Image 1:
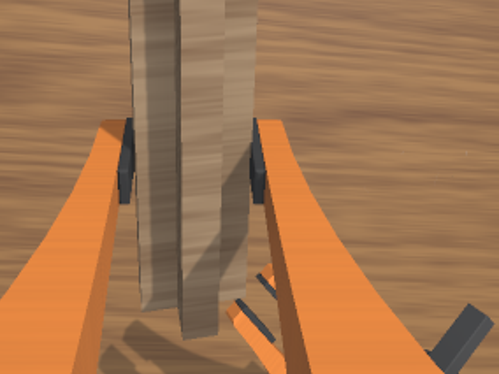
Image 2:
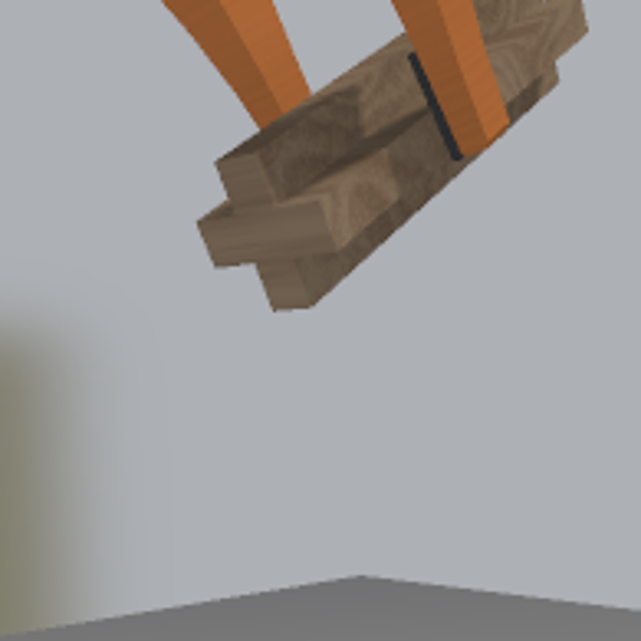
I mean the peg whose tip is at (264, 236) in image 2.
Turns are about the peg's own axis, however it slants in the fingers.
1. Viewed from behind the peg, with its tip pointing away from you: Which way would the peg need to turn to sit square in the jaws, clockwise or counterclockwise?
Clockwise
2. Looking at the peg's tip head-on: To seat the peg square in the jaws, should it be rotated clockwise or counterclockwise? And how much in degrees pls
9° counterclockwise
